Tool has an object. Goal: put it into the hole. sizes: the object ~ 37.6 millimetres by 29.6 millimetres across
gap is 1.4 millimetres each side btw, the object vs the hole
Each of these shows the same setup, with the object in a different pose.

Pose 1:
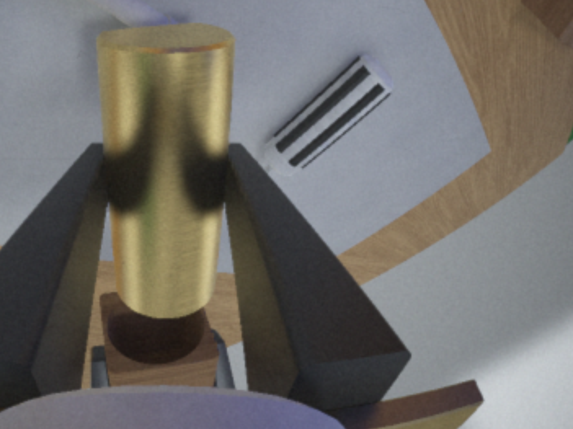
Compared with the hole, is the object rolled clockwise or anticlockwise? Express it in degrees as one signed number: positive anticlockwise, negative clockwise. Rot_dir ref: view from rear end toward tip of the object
12.7

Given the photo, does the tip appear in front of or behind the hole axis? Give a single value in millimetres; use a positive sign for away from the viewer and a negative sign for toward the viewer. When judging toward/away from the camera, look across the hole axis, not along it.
2.3

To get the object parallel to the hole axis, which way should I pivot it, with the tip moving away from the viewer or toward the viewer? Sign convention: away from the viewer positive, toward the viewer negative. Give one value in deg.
0.0
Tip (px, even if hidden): [165, 282]
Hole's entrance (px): [155, 324]

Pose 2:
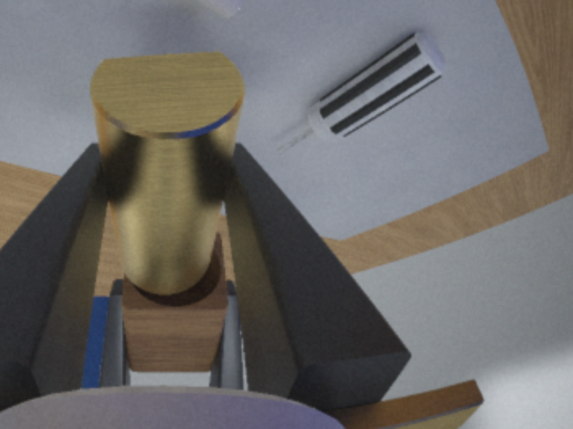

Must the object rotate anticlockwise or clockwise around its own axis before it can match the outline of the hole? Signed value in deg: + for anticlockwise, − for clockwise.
-6.6

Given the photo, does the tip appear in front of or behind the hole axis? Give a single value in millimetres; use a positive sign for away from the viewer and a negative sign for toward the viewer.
-1.0

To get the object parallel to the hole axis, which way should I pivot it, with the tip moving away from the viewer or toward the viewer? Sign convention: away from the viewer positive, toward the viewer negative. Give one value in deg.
-13.0
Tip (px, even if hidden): [164, 253]
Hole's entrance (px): [174, 267]

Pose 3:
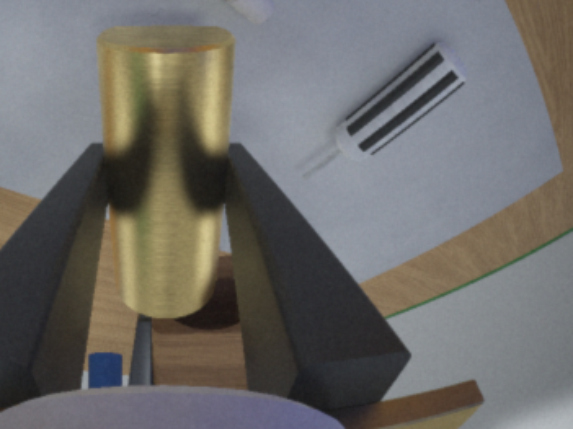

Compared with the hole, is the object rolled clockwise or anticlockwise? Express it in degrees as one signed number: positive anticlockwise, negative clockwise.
0.0

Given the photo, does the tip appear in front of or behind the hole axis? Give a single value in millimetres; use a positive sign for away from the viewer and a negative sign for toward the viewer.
-5.8

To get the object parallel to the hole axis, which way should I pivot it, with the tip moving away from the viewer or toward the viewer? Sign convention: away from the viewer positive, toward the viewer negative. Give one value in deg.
0.0
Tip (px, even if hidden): [165, 282]
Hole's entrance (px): [207, 291]

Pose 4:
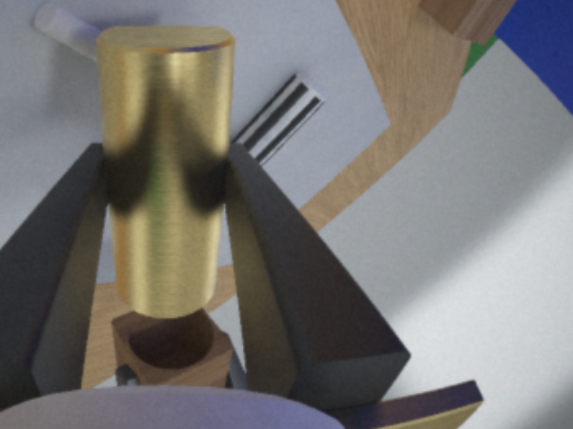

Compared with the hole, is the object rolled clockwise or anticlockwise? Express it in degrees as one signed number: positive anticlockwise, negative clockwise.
-29.5

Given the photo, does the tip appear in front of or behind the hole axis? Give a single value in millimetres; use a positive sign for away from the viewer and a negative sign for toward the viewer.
-9.3

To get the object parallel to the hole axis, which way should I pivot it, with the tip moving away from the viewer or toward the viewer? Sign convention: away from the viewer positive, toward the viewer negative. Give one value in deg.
0.0
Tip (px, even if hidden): [165, 282]
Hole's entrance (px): [170, 334]

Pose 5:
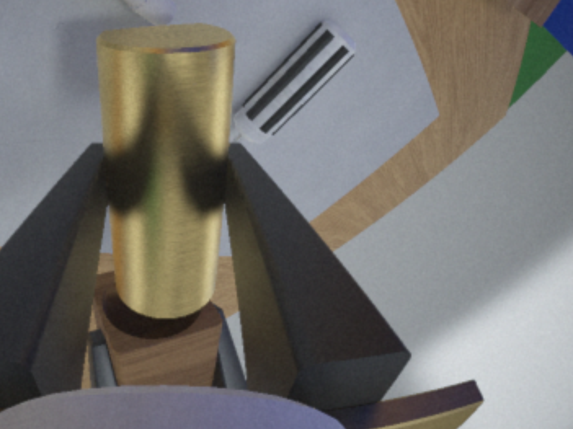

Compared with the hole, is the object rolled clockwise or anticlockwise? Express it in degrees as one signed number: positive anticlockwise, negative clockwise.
-0.7

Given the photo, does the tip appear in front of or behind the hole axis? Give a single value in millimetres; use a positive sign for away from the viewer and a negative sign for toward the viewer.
-1.9

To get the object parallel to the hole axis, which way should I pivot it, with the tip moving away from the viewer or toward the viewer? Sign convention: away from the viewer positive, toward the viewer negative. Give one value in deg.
0.0
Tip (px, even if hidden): [165, 282]
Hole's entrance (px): [152, 299]

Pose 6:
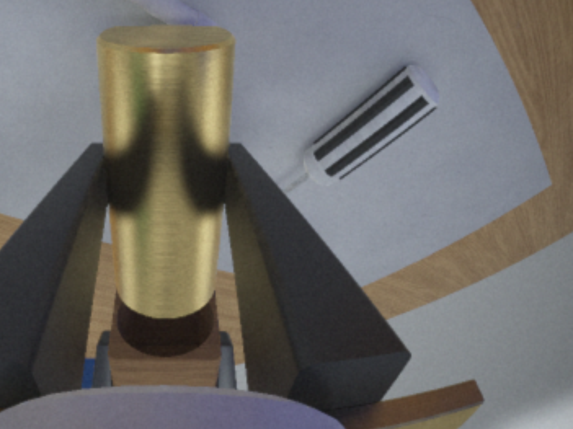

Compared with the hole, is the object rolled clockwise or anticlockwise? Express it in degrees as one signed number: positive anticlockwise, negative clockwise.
0.0

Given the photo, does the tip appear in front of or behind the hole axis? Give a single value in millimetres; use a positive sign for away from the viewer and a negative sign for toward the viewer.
0.0

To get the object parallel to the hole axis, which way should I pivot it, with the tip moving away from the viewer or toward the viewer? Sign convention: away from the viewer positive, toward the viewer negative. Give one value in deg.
0.0
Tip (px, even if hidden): [165, 282]
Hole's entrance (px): [165, 317]
